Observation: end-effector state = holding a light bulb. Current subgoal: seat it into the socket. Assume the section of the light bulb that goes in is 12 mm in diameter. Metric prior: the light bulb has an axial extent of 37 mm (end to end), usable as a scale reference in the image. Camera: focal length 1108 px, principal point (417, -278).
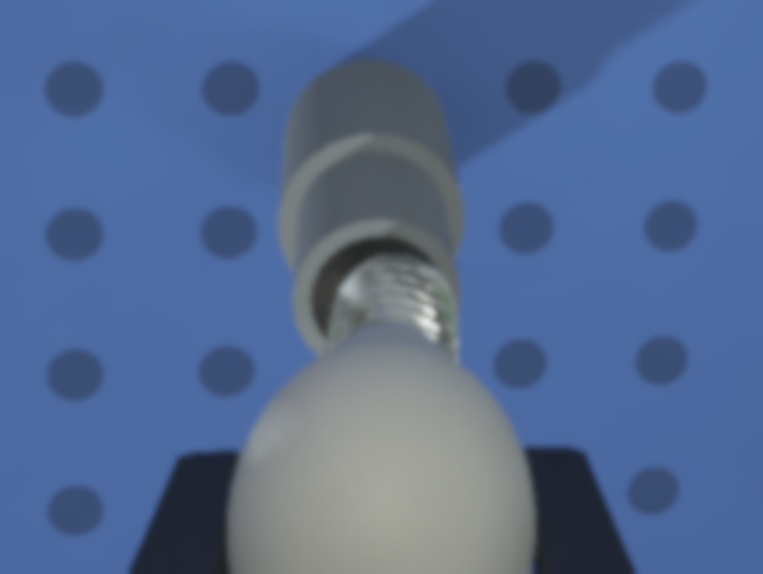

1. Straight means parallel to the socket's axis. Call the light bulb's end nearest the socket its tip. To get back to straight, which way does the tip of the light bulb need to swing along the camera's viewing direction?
Toward the camera

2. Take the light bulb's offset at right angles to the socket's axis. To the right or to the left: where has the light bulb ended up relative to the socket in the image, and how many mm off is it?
To the right, 1.7 mm

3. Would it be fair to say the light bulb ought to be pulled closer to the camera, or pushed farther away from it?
pushed

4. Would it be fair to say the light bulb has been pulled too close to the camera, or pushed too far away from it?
pulled

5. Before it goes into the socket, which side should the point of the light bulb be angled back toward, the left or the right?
It should be angled back toward the left.

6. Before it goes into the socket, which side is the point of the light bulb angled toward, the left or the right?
It's angled toward the right.
